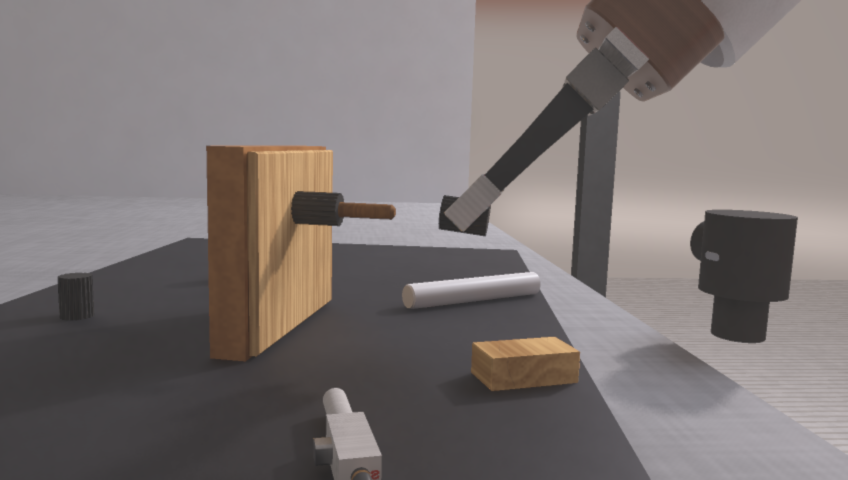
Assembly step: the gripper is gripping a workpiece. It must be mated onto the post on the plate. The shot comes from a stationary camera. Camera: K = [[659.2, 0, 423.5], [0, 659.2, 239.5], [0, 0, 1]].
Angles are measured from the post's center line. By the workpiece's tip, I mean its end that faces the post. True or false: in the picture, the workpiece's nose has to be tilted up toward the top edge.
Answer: False
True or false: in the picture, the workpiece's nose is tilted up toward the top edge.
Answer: True
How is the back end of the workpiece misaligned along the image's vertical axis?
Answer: Tilted down
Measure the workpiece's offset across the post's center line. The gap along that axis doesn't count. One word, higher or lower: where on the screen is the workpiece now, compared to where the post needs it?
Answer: higher
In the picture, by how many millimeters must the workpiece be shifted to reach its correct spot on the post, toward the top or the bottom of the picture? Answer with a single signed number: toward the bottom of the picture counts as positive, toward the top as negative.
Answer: +1 mm
